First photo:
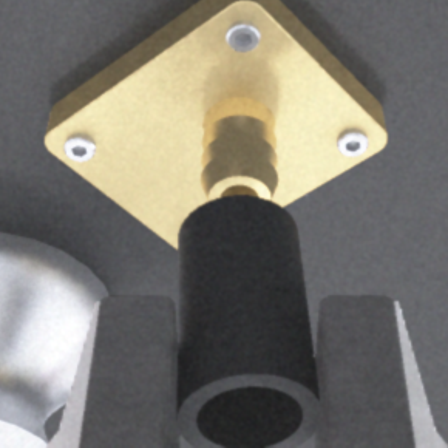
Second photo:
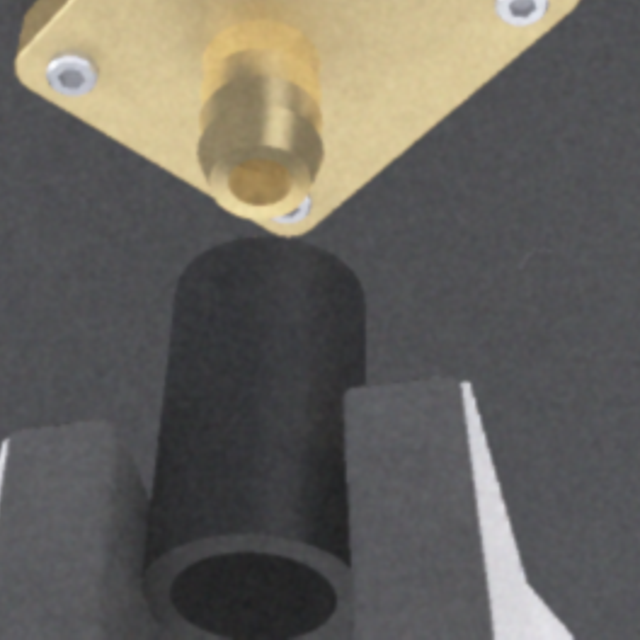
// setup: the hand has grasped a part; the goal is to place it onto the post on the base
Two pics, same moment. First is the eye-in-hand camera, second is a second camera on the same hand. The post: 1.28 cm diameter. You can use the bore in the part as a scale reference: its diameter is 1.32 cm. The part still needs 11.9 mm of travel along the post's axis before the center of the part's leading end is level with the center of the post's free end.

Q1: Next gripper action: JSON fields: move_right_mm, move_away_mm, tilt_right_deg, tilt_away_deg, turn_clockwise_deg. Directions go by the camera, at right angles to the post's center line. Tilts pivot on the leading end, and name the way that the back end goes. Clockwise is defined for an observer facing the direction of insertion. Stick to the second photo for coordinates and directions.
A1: {"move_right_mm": -1.0, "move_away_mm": -3.9, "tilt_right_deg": 2, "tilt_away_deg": -2, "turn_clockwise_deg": 0}
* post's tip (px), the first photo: (239, 199)
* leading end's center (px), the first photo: (238, 237)
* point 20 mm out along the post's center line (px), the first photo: (240, 298)
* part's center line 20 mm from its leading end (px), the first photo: (245, 347)
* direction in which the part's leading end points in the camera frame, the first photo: [-0.05, -0.60, 0.80]
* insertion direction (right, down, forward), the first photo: [-0.01, -0.62, 0.79]
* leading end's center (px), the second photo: (270, 299)
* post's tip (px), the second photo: (260, 182)
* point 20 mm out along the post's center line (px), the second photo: (258, 338)
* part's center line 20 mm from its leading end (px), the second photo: (259, 481)
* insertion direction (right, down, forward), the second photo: [0.01, -0.63, 0.78]
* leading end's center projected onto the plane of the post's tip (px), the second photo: (270, 211)
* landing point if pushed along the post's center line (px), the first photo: (237, 181)
